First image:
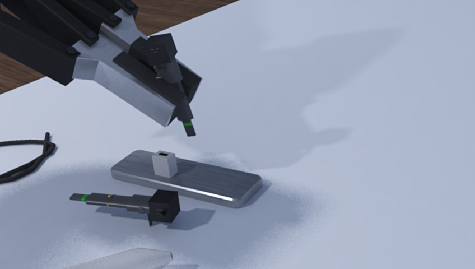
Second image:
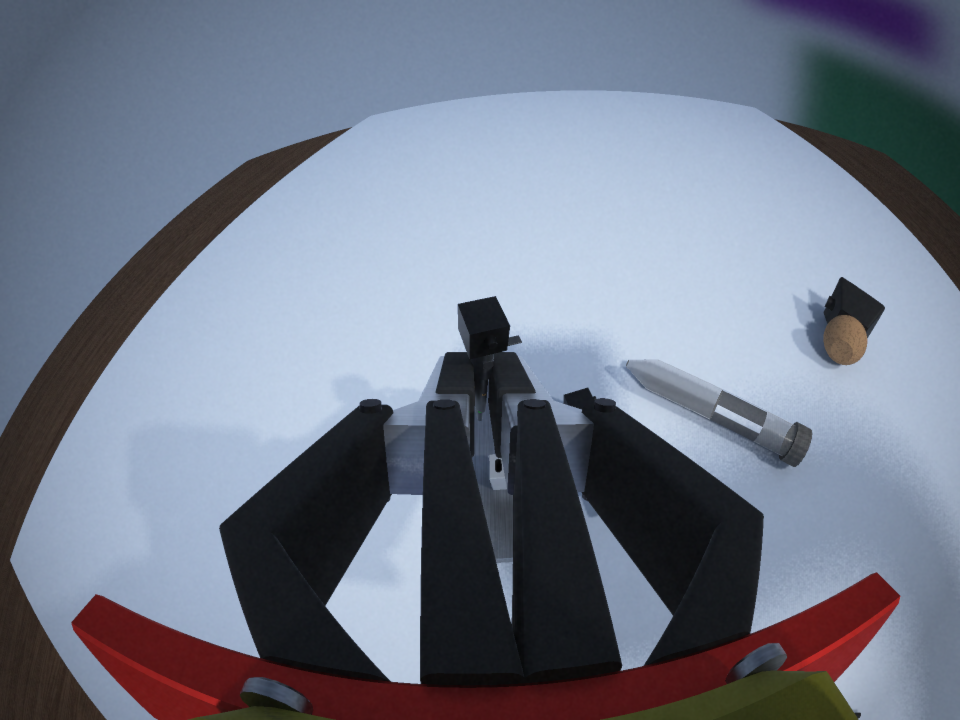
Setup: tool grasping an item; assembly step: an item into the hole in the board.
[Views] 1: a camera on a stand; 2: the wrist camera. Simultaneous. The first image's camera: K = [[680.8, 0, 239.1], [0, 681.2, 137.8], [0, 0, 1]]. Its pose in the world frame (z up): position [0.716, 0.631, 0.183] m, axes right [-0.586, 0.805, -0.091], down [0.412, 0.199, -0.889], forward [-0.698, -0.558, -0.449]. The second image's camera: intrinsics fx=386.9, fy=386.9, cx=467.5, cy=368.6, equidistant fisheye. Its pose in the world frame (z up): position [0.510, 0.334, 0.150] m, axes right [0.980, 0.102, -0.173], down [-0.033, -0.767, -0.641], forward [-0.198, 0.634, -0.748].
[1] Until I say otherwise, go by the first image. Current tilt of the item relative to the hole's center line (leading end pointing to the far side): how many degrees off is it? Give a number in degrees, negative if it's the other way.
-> 4

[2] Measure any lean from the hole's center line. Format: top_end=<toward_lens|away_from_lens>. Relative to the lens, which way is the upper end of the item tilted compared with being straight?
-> top_end=toward_lens

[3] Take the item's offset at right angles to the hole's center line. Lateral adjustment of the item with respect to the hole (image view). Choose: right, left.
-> Left

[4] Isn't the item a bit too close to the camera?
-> Yes

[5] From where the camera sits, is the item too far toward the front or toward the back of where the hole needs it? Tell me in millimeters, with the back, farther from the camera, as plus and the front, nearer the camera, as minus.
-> -5.6 mm

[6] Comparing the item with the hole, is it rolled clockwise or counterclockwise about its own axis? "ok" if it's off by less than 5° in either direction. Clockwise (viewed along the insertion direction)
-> counterclockwise

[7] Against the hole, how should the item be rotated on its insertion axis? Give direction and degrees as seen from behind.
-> Clockwise 17°

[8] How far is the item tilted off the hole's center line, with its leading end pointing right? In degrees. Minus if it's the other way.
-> 11

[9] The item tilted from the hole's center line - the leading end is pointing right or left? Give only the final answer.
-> right
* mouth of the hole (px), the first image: (163, 154)
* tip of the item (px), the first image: (191, 135)
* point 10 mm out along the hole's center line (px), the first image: (160, 137)
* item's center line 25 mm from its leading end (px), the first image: (176, 94)
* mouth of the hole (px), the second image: (498, 465)
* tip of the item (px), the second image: (478, 415)
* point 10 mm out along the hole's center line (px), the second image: (495, 453)
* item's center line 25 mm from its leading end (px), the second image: (480, 379)
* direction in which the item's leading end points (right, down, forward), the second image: [0.00, 0.57, 0.82]
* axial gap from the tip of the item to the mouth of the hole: 0.0113 m
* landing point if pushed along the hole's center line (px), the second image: (482, 431)
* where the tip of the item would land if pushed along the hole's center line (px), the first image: (194, 154)

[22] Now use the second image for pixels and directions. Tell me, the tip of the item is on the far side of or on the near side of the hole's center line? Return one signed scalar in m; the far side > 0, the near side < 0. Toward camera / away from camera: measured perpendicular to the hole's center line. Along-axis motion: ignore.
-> 0.0169
